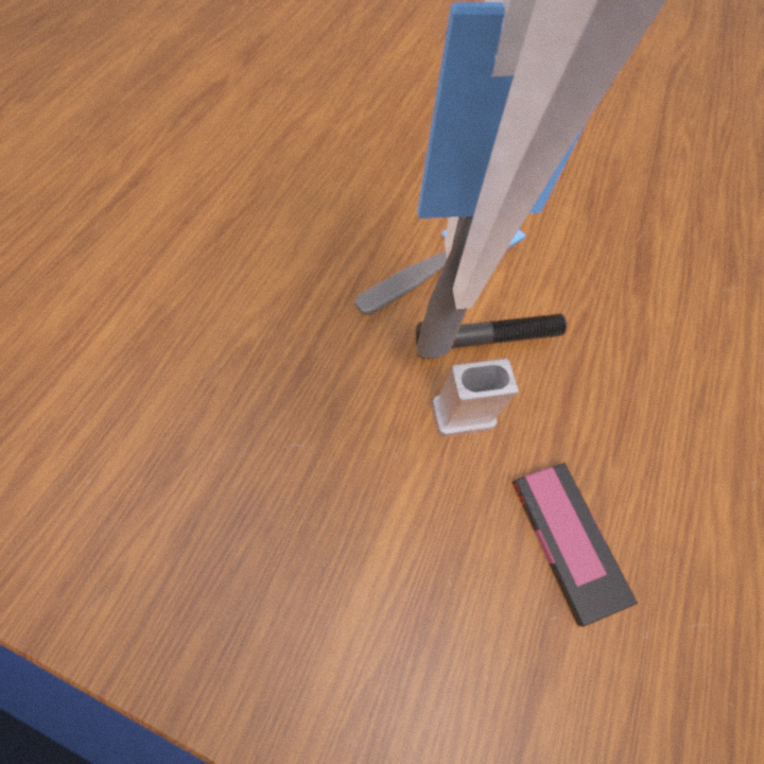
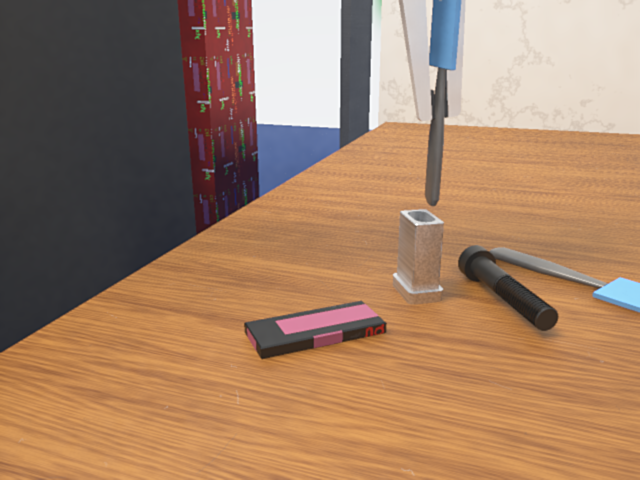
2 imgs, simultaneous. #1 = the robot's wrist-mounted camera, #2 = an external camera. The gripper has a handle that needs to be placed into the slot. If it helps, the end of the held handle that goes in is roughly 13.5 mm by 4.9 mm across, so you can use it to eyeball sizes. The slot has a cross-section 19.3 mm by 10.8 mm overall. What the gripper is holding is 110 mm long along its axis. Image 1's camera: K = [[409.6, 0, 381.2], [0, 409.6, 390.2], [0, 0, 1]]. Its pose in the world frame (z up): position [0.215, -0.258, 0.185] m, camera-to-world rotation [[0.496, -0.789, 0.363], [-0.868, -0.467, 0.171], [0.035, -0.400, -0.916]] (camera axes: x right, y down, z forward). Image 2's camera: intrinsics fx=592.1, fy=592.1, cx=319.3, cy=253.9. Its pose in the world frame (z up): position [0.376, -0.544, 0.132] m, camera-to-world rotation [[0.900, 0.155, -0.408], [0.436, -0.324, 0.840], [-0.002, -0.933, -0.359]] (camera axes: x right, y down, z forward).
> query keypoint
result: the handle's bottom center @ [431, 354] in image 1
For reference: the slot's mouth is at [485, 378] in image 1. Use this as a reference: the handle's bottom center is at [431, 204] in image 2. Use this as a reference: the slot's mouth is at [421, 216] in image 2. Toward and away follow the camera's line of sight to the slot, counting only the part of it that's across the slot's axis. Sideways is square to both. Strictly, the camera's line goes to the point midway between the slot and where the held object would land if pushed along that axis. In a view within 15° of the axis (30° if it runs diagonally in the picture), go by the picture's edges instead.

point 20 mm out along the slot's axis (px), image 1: [500, 353]
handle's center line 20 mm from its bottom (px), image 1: [440, 326]
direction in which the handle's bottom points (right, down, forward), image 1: [-0.05, 0.40, 0.91]
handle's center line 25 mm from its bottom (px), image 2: [434, 158]
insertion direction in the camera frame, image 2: [0.00, 0.93, 0.36]
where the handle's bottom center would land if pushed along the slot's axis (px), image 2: [431, 204]
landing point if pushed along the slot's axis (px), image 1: [431, 354]
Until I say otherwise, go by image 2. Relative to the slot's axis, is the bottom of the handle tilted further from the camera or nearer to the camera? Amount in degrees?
1° further
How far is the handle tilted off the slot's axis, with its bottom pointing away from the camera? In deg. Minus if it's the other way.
+1
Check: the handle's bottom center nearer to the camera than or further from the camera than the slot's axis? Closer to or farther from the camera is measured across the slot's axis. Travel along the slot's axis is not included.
further
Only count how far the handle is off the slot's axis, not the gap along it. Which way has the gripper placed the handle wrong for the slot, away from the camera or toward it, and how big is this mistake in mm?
Away from the camera, 22.5 mm.
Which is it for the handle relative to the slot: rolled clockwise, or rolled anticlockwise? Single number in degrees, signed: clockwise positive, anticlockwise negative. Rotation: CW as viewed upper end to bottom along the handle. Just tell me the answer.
+2
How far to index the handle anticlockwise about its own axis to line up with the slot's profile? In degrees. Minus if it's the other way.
+2
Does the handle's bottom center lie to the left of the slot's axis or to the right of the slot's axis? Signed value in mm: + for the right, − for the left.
+4.7
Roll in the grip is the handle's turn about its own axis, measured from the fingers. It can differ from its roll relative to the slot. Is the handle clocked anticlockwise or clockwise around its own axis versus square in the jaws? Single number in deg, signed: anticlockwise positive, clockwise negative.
0
